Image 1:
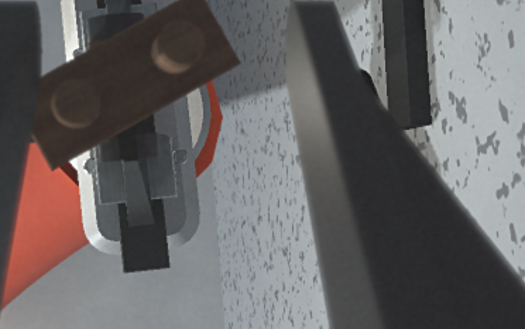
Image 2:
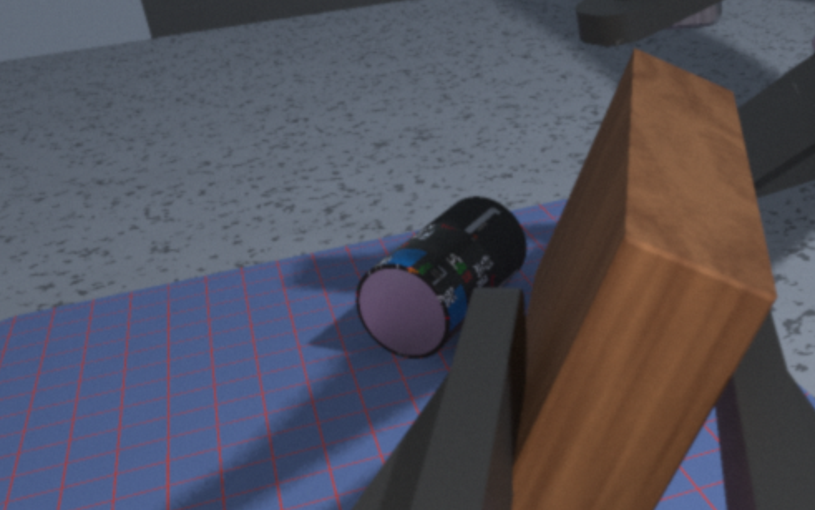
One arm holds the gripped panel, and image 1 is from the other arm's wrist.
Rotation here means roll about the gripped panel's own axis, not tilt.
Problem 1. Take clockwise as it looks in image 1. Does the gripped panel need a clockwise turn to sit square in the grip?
Yes
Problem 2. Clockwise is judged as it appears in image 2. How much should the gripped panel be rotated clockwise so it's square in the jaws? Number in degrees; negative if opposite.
-23
